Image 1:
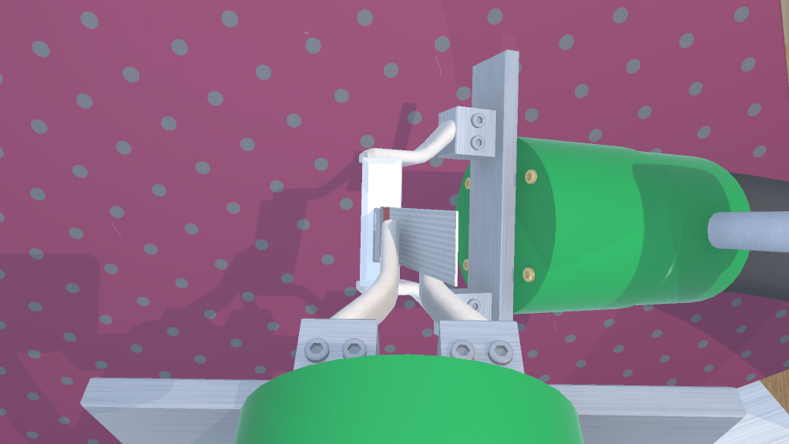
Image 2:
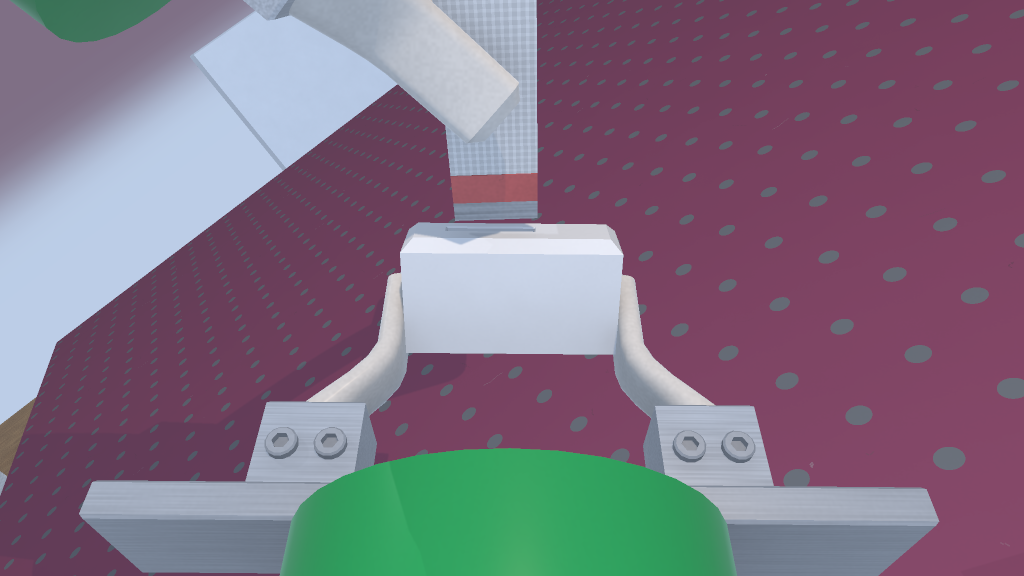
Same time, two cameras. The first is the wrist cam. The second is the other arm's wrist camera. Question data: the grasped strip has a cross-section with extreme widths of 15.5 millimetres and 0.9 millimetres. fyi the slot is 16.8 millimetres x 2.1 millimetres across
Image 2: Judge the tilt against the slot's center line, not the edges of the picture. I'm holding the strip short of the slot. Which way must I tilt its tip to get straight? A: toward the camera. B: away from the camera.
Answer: A
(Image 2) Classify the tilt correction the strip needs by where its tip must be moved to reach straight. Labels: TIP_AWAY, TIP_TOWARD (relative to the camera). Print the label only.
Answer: TIP_TOWARD
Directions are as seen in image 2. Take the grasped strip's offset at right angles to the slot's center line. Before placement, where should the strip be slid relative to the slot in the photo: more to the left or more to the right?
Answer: It should be slid more to the left.
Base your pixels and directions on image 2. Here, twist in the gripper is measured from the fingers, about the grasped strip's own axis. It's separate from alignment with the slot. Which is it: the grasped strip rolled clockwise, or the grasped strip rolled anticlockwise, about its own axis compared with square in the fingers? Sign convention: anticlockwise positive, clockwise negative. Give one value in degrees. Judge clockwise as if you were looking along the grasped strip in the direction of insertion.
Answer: 0
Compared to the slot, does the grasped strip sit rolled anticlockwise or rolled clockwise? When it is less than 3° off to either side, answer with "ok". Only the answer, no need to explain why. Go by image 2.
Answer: ok
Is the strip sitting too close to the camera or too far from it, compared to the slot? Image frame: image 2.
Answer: Too close
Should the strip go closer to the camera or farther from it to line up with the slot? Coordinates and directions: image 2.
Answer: Farther
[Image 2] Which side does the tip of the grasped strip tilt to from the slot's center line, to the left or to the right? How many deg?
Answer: 3° right
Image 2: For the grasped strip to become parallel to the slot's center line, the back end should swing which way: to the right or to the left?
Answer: right
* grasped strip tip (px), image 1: [381, 231]
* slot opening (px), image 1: [377, 235]
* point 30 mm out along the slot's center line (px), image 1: [370, 237]
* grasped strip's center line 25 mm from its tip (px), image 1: [405, 237]
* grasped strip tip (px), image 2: [496, 218]
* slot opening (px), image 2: [490, 228]
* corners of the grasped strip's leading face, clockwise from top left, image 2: [455, 218], [537, 215], [537, 218], [455, 220]
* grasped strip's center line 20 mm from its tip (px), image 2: [491, 124]
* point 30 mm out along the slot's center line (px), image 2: [489, 66]
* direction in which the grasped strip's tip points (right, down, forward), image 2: [0.03, 0.73, 0.68]
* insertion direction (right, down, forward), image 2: [-0.01, 0.91, 0.42]
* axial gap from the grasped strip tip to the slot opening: 3 mm
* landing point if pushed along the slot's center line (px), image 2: [496, 231]
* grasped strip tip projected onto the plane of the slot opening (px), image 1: [381, 231]
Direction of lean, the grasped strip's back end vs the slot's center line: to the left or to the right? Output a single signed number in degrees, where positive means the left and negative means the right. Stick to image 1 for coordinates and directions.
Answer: -18
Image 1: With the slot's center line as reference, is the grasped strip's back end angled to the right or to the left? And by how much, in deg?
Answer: 18° right
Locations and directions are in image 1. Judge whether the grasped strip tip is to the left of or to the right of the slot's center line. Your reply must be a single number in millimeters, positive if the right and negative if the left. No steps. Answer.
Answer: 1
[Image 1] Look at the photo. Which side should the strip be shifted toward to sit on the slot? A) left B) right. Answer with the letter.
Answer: A
